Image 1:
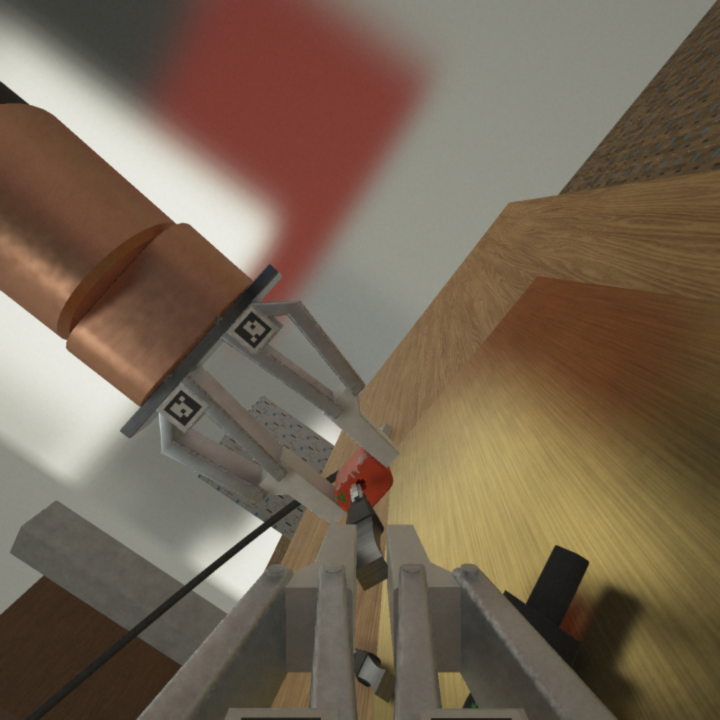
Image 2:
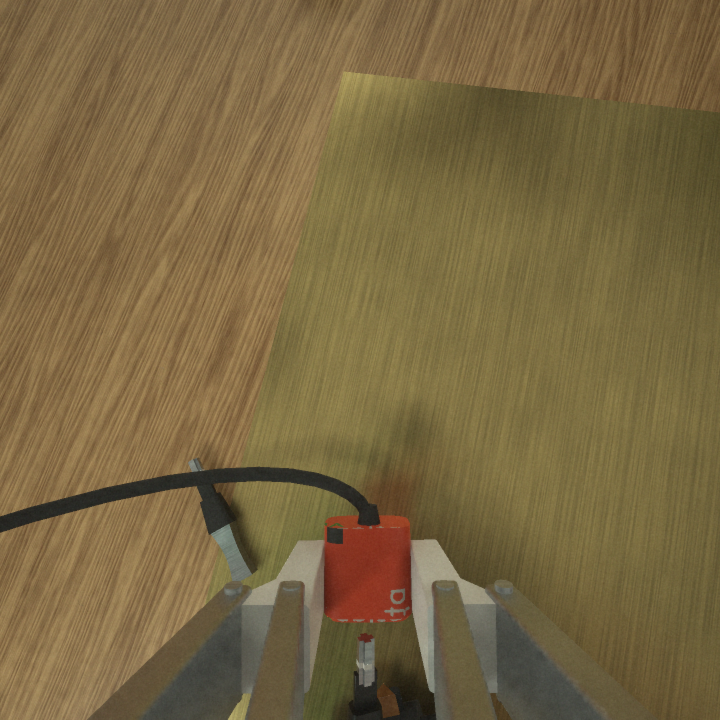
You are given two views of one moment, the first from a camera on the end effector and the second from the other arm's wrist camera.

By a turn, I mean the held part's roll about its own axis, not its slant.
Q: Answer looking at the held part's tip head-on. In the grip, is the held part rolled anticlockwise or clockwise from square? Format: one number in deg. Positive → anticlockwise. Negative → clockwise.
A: -27
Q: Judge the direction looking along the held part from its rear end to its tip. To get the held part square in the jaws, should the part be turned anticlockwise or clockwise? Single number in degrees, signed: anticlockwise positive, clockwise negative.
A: -27
